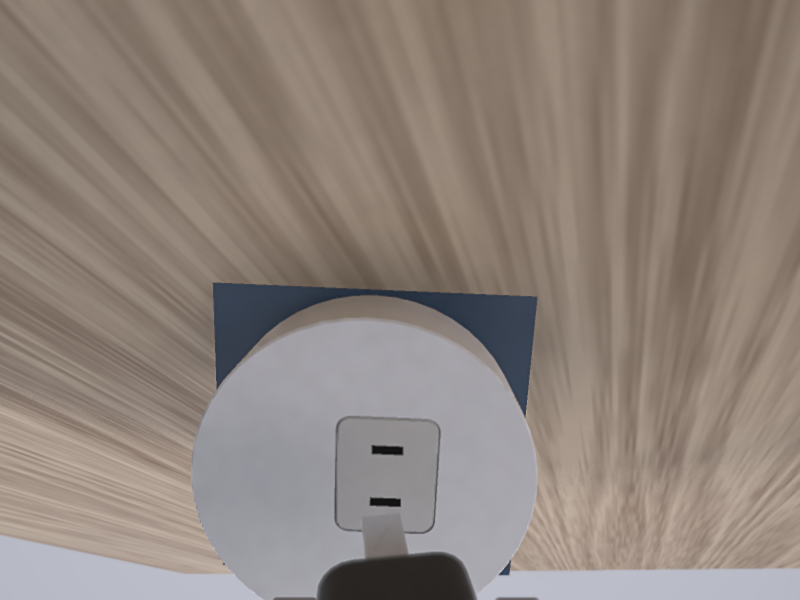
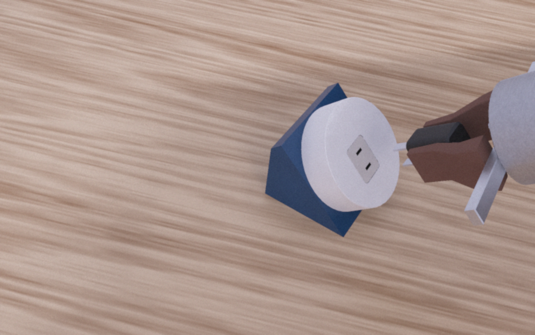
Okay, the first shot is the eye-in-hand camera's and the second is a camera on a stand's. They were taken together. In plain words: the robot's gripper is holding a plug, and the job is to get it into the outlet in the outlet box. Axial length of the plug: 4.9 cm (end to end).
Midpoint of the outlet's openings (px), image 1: (386, 476)
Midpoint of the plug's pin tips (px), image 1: (380, 551)
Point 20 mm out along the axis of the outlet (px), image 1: (382, 535)
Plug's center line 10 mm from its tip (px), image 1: (387, 596)
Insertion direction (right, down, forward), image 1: [0.00, -0.22, 0.98]
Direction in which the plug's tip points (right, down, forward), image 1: [-0.14, -0.22, 0.96]
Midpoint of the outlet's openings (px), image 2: (363, 159)
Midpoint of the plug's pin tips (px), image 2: (400, 155)
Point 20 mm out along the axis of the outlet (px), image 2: (387, 153)
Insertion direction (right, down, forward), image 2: [-0.64, 0.16, 0.75]
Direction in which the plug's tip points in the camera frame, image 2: [-0.56, 0.07, 0.83]
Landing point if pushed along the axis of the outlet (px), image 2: (365, 162)
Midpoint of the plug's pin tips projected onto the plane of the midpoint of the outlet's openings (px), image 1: (386, 463)
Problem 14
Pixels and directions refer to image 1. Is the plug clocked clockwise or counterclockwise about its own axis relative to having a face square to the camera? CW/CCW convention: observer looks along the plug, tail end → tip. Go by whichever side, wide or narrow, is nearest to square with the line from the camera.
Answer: Clockwise
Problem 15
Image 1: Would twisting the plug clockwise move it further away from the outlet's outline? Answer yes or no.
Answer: No
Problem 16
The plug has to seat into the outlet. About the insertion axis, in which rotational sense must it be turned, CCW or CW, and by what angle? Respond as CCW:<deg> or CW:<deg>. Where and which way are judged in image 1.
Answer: CW:3
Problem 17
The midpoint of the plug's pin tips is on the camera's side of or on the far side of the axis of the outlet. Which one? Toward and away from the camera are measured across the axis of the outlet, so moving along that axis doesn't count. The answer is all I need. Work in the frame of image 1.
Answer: Camera's side
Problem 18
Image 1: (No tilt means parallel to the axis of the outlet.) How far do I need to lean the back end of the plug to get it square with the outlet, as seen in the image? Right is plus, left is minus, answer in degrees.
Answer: -8°
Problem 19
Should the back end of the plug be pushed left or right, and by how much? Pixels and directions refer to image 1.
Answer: Left, 8°
